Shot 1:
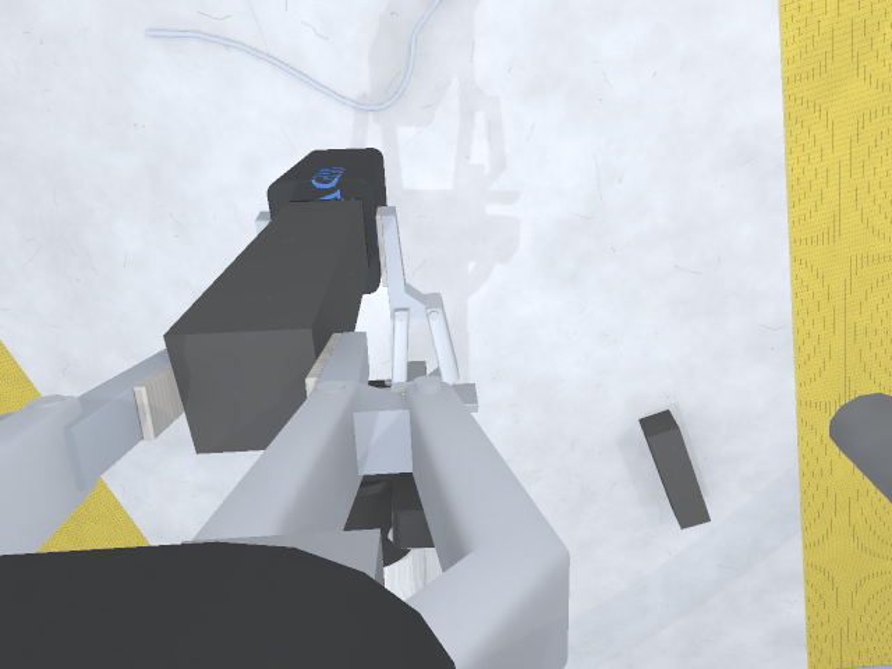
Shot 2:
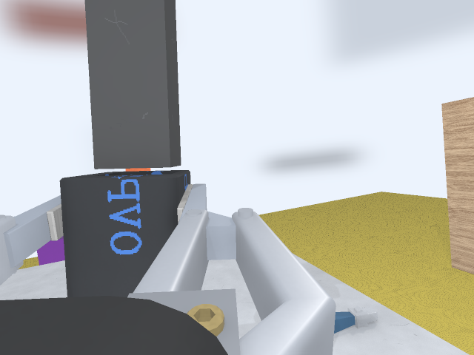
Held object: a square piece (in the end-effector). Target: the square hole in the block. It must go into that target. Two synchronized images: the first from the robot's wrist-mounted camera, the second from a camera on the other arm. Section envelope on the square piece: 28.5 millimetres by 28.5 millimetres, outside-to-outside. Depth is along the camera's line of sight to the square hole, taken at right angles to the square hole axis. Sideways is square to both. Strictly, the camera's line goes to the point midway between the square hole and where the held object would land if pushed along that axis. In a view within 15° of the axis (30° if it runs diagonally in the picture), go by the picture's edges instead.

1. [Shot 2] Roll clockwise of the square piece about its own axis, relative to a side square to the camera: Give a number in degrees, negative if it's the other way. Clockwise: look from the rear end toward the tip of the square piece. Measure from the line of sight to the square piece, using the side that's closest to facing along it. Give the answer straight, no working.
15
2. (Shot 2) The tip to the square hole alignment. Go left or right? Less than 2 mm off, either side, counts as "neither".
neither
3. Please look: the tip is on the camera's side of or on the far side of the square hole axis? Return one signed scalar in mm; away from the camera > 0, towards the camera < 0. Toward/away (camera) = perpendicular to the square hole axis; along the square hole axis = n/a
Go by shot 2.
0.0
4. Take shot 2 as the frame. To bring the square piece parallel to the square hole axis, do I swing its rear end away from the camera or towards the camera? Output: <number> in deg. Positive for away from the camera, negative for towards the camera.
0
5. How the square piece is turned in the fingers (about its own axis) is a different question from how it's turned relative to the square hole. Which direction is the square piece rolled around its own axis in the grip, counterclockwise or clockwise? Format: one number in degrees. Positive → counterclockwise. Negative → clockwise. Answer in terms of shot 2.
0
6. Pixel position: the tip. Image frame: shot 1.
(329, 236)
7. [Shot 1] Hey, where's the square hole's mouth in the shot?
(330, 235)
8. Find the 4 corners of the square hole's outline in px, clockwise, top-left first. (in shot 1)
(289, 200), (362, 197), (369, 267), (299, 270)
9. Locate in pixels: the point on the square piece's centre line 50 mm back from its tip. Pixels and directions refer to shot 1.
(308, 280)
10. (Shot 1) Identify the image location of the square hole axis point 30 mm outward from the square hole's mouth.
(319, 258)
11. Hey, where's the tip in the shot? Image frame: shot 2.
(142, 167)
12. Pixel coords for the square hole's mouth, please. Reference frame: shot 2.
(143, 172)
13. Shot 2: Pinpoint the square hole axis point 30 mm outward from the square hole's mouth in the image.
(140, 101)
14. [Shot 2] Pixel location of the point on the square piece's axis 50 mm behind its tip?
(137, 47)
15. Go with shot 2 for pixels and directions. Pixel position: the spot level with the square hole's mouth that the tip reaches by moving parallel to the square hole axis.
(143, 172)
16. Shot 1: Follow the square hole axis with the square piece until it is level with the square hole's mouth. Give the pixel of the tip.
(330, 235)
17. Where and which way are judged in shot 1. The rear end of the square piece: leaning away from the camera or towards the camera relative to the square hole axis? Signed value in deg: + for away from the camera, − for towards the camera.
0
